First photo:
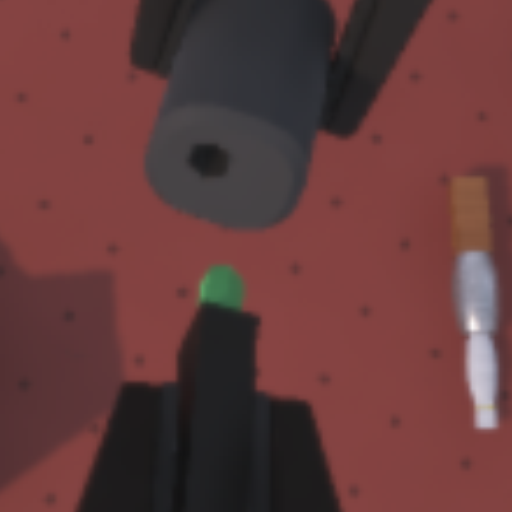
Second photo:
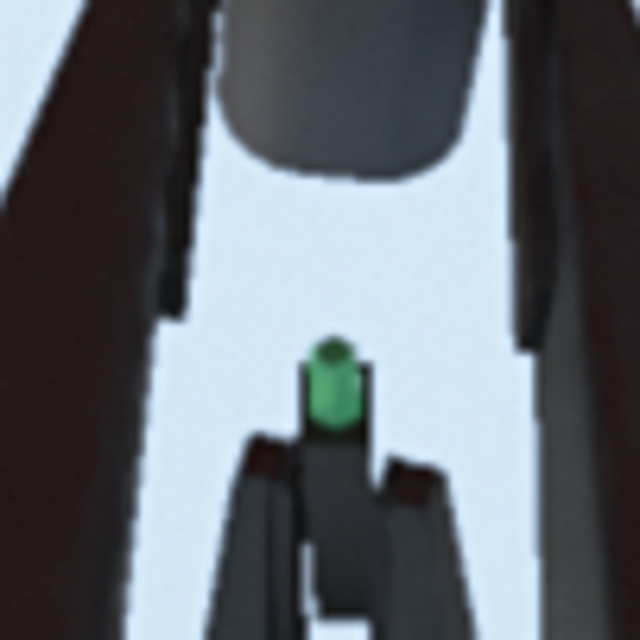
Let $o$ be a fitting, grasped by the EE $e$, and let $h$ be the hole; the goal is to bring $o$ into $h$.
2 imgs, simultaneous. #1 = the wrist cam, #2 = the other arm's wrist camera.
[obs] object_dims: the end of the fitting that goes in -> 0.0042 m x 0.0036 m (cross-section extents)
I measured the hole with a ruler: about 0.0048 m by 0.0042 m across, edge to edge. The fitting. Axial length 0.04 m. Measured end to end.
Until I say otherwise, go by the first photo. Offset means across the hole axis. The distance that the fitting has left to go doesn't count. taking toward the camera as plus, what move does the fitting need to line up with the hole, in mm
-5 mm
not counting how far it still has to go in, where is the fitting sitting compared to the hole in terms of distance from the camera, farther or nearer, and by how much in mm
nearer, 5 mm
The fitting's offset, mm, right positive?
4 mm
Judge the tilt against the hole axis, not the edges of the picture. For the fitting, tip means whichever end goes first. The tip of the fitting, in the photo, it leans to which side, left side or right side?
left
